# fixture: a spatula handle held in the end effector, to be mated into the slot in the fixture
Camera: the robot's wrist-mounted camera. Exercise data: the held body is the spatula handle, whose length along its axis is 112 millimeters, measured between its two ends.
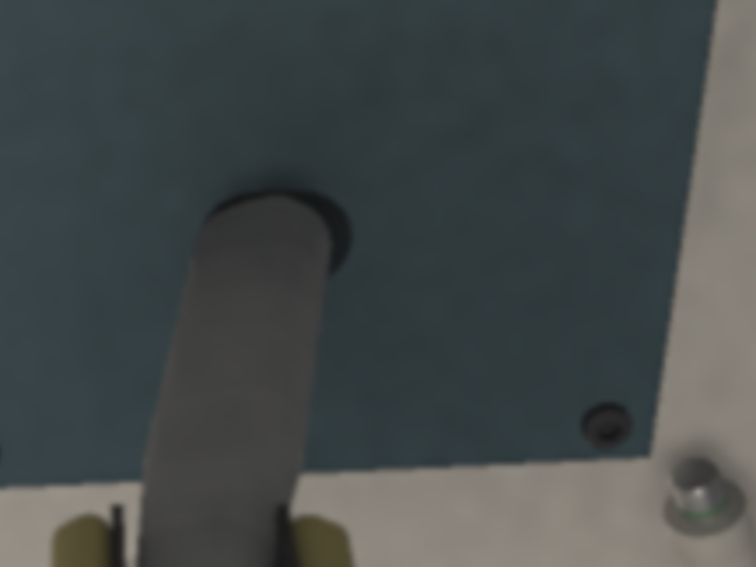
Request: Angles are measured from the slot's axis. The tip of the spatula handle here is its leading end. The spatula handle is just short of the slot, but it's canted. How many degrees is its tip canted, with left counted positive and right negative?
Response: -11°
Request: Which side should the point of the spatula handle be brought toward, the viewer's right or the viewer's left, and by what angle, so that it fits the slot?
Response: The viewer's left, 11°
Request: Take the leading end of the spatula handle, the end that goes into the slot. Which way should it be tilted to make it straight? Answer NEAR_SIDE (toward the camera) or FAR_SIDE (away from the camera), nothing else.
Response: NEAR_SIDE
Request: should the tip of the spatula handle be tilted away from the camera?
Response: no
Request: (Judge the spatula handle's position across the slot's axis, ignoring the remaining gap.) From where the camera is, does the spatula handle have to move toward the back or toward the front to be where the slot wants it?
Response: back
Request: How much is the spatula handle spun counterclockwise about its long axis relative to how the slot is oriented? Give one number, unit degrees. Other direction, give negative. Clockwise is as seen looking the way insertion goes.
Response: +17
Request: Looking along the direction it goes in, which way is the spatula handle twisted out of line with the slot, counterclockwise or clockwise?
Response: It's twisted 17° counterclockwise out of line.
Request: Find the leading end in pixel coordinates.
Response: (266,222)
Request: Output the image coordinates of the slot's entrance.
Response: (275,241)
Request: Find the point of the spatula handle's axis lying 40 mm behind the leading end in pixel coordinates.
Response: (217,492)
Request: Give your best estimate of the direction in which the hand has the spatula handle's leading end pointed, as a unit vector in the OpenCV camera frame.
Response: [0.17, -0.52, 0.83]
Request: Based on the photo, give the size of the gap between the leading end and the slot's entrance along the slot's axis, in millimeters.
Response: 3 mm
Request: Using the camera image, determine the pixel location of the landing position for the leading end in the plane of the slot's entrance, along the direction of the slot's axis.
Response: (263,204)
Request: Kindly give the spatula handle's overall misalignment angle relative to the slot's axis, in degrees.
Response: 11°
